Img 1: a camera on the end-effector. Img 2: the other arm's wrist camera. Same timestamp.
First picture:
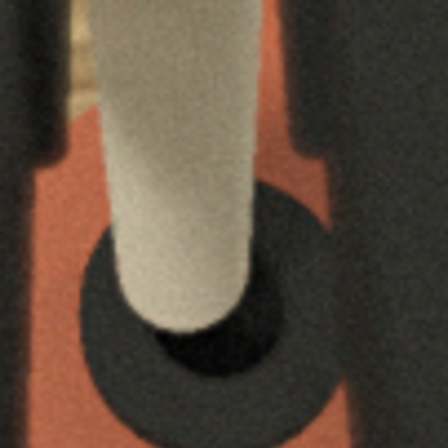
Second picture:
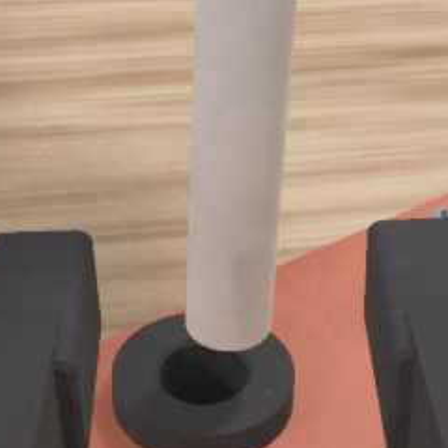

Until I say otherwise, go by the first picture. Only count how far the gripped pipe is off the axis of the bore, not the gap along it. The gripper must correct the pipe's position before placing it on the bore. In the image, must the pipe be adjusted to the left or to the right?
To the right

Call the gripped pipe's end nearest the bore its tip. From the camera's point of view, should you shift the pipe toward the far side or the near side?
The near side

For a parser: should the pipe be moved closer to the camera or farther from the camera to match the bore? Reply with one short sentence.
It should be moved closer to the camera.
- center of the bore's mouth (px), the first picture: (217, 306)
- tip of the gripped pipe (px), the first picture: (183, 265)
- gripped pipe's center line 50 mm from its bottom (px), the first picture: (174, 15)
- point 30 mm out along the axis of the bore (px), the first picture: (227, 187)
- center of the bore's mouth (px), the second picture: (203, 370)
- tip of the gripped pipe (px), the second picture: (228, 322)
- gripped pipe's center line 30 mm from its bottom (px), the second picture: (240, 99)
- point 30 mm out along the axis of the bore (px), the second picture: (206, 161)
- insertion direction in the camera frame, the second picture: [-0.03, 0.81, 0.58]
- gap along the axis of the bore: 8.3 mm
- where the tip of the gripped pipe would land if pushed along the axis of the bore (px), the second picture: (226, 375)
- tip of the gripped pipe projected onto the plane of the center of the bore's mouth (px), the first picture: (182, 295)

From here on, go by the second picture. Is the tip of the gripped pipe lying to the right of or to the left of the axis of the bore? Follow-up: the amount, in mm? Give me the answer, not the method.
right, 2.8 mm

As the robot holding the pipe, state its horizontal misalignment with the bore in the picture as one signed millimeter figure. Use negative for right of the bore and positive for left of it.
-2.8 mm
